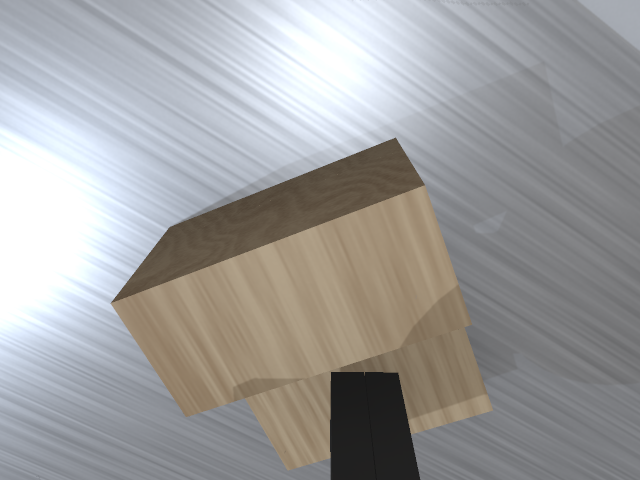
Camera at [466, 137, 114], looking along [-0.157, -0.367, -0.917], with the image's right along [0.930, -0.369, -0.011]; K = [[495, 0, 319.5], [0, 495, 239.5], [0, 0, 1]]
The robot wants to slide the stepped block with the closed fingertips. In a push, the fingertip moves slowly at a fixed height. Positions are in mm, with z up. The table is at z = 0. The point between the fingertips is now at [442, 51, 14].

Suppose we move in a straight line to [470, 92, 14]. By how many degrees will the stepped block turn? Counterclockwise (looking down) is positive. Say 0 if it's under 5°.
26

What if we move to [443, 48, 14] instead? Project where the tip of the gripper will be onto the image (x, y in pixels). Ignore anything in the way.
[369, 409]
